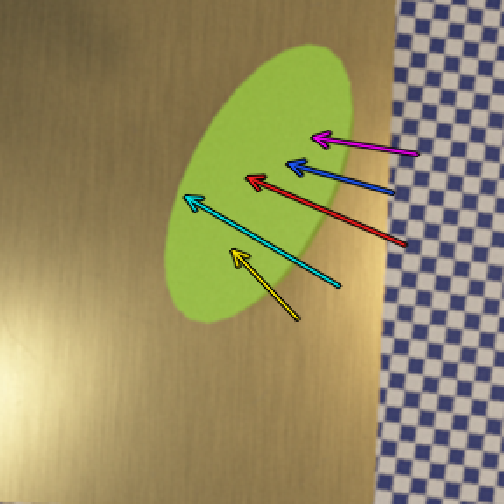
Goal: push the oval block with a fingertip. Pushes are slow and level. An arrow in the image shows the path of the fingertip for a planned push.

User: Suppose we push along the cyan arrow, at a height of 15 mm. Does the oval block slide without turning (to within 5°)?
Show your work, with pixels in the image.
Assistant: The push goes from (338, 286) to (186, 197).
In the image, it goes mostly left.
The center of mass is at (263, 185).
The push's line passes below the center of mass.
Pushing left, below the center of mass, turns it clockwise.
Answer: No.
